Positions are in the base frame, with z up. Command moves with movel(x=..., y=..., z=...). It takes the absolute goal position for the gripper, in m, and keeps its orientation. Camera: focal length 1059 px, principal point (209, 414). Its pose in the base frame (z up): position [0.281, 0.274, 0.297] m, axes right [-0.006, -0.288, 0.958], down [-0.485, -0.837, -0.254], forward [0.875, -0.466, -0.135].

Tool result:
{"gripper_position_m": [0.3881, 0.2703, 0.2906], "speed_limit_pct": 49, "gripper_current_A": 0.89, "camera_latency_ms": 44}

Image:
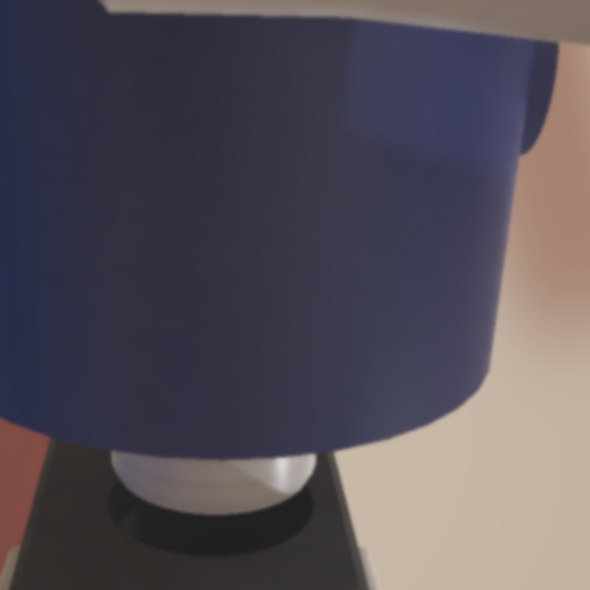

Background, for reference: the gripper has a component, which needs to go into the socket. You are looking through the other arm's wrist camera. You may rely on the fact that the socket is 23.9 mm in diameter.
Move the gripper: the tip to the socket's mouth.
movel(x=0.3877, y=0.2659, z=0.2890)
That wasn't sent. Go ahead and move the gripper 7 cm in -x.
movel(x=0.3181, y=0.2703, z=0.2906)
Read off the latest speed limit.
49%
